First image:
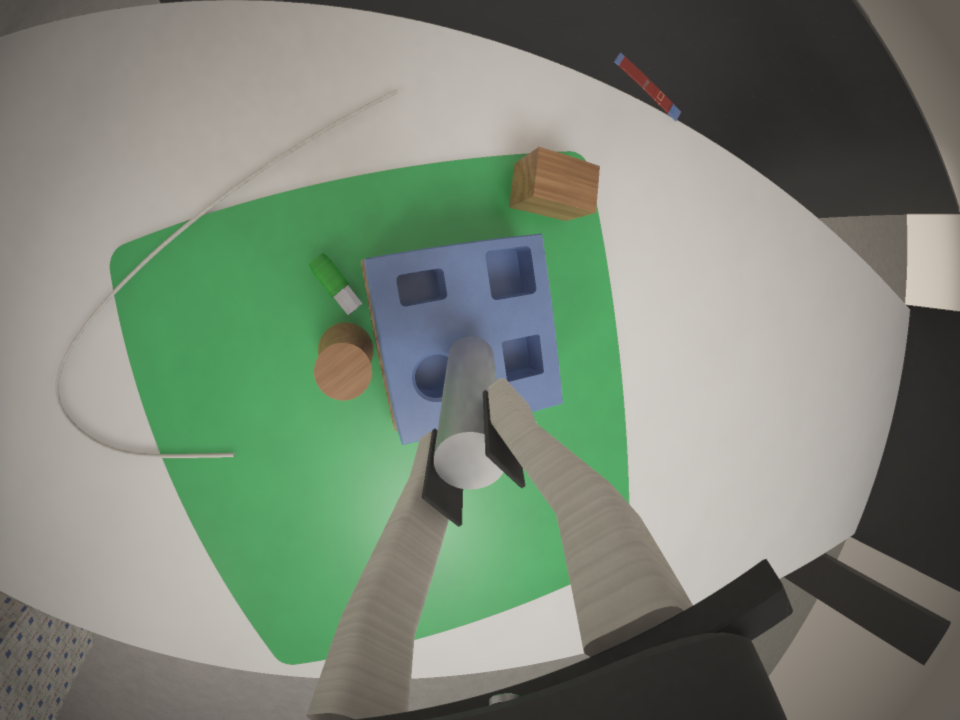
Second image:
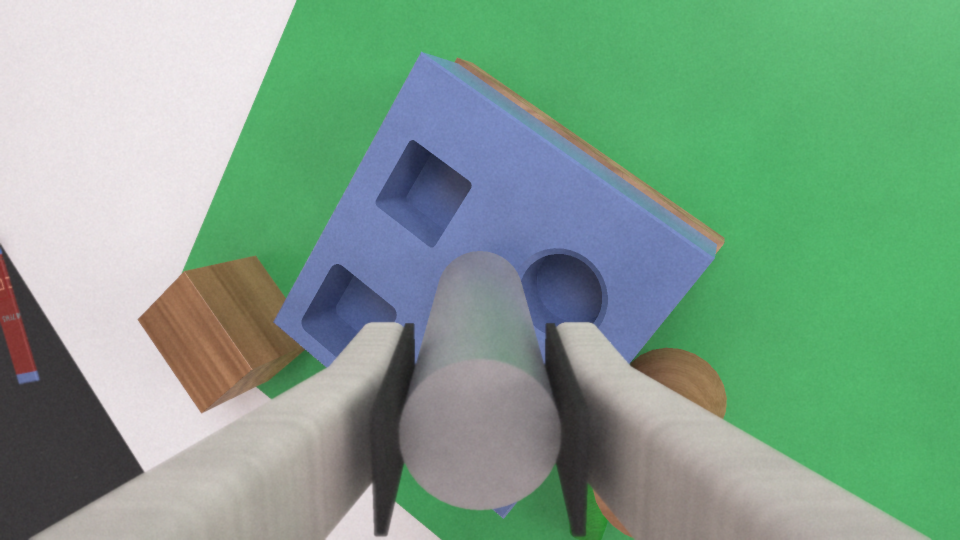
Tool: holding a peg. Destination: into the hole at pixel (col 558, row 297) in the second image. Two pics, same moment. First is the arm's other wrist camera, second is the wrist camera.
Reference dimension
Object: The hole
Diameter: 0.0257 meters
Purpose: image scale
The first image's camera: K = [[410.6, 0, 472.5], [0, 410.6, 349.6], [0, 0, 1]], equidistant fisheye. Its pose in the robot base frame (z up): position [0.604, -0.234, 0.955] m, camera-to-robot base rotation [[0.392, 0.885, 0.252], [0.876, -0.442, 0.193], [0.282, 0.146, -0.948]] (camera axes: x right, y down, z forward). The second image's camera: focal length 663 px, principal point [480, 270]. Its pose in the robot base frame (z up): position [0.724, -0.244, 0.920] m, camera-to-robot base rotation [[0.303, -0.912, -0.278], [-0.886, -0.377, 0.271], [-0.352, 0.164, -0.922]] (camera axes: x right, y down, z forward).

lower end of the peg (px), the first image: [471, 357]
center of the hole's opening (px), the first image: [437, 377]
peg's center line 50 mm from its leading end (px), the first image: [470, 401]
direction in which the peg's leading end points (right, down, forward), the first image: [0.00, -0.37, 0.93]
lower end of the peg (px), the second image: [479, 293]
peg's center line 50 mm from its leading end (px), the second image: [479, 346]
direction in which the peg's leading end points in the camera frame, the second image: [0.00, -0.20, 0.98]
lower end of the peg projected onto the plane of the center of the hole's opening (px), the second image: [493, 285]
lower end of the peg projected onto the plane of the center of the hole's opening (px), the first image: [465, 354]
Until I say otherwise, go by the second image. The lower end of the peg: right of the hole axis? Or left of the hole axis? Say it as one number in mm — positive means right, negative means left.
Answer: -21
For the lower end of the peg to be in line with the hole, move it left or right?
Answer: right
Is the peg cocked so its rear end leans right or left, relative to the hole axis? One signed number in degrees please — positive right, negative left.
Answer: 21
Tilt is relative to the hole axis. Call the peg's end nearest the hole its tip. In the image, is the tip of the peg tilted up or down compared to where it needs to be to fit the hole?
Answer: up
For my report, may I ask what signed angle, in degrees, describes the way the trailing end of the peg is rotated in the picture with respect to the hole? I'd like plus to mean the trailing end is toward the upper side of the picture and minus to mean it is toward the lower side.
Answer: -2°
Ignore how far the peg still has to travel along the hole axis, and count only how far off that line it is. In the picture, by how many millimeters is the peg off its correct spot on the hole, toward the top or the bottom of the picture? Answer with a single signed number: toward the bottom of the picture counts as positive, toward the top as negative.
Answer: -2 mm
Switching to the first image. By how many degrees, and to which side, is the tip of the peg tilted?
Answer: 16° to the right
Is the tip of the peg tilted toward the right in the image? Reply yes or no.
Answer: yes
